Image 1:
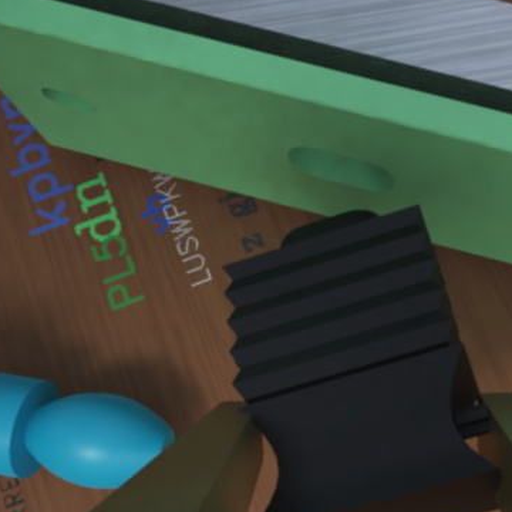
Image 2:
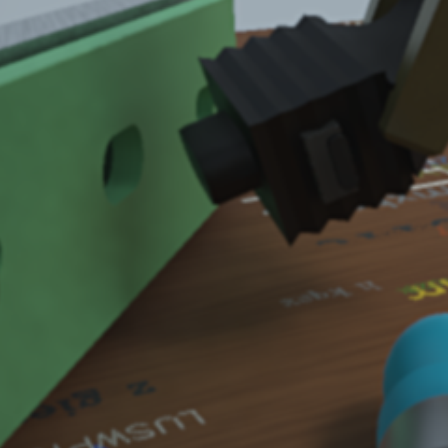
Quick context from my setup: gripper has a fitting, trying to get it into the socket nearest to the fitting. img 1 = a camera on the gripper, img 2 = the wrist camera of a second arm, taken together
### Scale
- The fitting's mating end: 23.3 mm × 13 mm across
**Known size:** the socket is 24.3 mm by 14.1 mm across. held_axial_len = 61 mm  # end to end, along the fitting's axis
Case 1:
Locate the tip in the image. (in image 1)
(332, 236)

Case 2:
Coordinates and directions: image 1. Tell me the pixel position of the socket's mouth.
(341, 170)

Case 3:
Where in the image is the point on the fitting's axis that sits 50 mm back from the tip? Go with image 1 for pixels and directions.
(375, 457)

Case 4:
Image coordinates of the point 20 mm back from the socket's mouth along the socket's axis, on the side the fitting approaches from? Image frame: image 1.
(315, 255)

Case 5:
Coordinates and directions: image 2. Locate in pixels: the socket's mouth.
(124, 163)

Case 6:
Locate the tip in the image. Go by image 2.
(195, 167)

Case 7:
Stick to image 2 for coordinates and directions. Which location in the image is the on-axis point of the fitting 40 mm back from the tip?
(370, 93)

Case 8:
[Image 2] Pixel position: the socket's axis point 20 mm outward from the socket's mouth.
(218, 165)

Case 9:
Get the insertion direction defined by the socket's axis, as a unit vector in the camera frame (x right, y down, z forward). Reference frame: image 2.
[-0.98, 0.00, 0.20]

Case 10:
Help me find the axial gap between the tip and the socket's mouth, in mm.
14.6 mm

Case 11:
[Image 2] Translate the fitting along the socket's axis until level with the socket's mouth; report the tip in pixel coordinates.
(127, 165)

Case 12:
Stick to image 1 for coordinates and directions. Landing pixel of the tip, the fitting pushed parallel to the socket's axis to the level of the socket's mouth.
(351, 174)

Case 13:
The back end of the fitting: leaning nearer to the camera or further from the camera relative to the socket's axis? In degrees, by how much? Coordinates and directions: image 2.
further, 21°

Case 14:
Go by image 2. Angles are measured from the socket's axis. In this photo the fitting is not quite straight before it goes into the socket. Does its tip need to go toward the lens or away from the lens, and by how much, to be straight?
Away from the lens, 21°

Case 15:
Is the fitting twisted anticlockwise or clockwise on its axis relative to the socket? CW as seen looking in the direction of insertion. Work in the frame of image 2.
anticlockwise

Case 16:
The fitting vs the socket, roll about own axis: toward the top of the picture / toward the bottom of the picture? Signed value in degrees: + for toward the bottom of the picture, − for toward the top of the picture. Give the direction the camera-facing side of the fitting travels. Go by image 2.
16

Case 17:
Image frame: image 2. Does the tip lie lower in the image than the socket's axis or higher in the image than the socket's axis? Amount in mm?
lower, 0.4 mm

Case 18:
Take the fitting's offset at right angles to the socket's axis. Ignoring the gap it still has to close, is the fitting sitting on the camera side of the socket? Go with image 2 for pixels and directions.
No

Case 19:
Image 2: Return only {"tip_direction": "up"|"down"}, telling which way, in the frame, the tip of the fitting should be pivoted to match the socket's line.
{"tip_direction": "up"}

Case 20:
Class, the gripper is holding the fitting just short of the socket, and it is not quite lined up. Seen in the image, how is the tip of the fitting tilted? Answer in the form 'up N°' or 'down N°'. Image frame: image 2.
down 24°

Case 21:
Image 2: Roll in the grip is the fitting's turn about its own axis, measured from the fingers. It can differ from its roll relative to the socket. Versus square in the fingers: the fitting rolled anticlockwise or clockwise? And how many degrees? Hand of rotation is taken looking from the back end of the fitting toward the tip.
anticlockwise, 15°
